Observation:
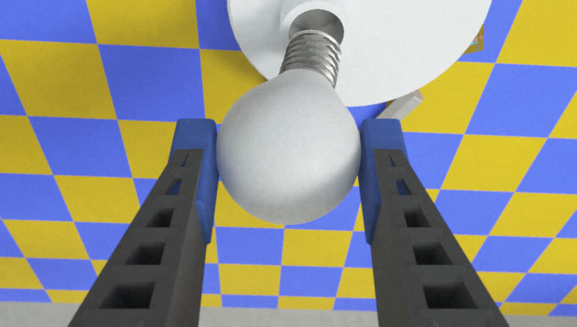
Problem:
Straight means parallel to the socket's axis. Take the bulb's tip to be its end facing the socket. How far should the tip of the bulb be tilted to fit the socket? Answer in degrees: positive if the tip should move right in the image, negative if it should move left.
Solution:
-12.5°
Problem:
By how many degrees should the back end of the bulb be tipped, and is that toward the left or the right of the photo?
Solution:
12.5°, toward the right.
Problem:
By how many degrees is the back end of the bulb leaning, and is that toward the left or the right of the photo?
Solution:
12.5°, toward the left.
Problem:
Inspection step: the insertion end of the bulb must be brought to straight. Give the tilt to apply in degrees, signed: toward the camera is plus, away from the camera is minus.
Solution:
-6.7°
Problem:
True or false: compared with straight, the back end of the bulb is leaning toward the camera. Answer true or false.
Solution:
false
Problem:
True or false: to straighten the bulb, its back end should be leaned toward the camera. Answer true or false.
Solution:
true
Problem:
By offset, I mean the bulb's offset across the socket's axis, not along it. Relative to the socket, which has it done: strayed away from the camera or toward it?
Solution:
toward
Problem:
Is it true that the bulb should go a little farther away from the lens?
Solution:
Yes
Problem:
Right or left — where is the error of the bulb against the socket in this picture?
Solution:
Left
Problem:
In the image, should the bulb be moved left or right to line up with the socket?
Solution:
Right
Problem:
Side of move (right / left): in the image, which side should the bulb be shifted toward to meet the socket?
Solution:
Right
